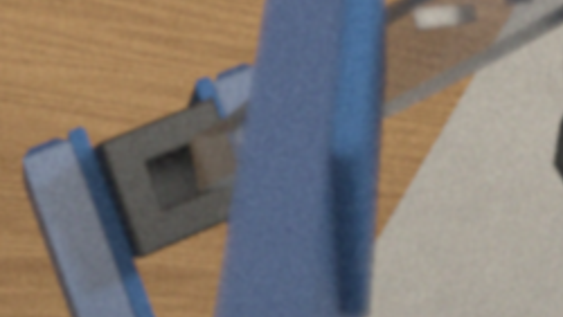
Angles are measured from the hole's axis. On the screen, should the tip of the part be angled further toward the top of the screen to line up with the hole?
Yes
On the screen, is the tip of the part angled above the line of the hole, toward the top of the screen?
No
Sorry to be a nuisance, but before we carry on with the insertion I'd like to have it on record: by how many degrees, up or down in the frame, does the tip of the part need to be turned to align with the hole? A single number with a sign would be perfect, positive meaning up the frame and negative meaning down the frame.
+12°
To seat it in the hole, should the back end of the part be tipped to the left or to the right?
left
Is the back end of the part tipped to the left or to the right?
right
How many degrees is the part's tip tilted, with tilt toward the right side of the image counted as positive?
-17°
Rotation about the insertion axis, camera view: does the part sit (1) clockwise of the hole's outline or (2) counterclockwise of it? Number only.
1
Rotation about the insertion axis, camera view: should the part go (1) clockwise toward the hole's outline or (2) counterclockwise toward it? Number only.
2
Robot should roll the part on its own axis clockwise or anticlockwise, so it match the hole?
anticlockwise
